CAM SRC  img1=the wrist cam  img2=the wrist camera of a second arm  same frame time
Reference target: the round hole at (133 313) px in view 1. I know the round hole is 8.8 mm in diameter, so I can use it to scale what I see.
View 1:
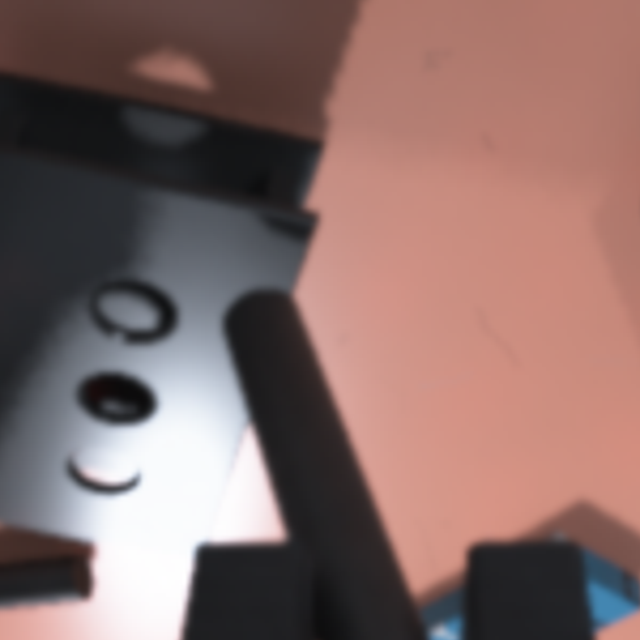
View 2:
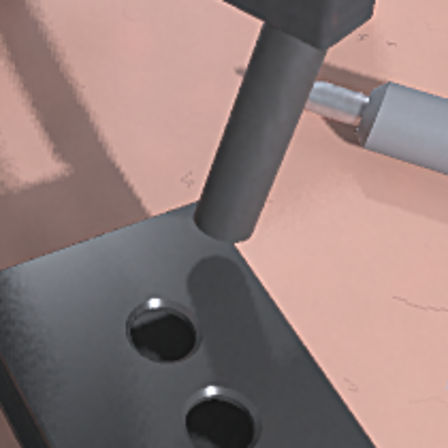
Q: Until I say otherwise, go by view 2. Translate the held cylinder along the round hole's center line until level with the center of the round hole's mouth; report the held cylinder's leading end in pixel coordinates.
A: (214, 251)
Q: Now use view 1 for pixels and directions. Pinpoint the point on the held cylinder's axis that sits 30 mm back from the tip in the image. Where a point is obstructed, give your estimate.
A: (338, 541)
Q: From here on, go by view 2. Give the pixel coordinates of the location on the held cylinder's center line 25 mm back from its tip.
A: (288, 55)
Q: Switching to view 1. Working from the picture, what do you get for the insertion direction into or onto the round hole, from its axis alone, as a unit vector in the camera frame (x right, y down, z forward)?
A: [0.00, -0.78, 0.63]
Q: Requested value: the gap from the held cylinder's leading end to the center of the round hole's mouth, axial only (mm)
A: 6.0 mm
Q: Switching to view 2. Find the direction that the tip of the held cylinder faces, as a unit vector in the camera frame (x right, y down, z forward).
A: [-0.16, 0.72, 0.67]
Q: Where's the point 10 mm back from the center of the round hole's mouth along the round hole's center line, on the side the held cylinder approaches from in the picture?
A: (176, 287)
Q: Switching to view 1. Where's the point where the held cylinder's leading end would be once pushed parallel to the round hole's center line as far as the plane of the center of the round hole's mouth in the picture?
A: (265, 280)
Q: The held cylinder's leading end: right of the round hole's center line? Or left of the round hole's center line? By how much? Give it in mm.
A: right, 13.3 mm
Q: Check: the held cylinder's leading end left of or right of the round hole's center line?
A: right
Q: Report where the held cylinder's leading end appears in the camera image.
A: (261, 320)
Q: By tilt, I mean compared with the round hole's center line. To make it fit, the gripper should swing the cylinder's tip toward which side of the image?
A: Right
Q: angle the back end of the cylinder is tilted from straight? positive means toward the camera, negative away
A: +10°
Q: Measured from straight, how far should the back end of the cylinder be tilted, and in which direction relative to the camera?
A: 10°, away from the camera
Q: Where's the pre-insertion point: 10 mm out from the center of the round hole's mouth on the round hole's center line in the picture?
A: (119, 381)
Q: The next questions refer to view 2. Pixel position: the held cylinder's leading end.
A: (223, 224)
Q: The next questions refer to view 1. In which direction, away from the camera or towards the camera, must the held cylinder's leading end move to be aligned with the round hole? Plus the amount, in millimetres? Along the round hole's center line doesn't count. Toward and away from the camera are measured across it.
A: away, 8.0 mm
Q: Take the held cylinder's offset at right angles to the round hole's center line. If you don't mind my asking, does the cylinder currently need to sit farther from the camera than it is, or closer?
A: farther
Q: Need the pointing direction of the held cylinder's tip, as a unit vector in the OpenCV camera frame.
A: [-0.29, -0.68, 0.67]
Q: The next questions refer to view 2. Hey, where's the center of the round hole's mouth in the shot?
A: (164, 330)
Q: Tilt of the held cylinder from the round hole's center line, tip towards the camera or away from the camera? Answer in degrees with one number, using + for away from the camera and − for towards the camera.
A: -17
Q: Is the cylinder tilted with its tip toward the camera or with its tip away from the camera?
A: It's tilted 17° with its tip toward the camera.
